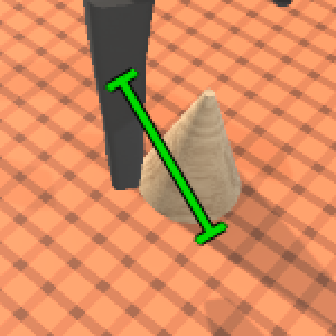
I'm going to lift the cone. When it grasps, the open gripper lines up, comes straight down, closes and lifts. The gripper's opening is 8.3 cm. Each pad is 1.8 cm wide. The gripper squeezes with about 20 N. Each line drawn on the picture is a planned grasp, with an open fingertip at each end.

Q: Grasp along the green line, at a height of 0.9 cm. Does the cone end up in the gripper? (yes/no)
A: yes
